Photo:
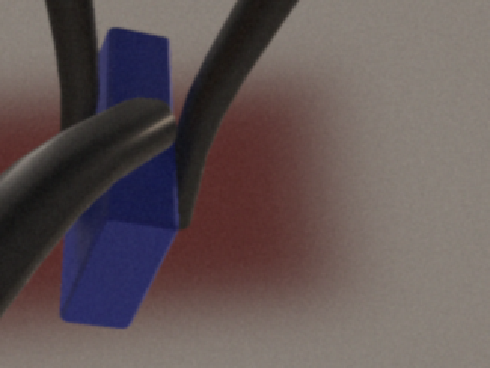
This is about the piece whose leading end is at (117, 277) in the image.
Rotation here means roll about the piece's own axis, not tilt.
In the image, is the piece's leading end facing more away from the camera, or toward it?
Toward
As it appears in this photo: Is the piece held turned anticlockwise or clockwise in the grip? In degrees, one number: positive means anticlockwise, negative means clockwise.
-6.1
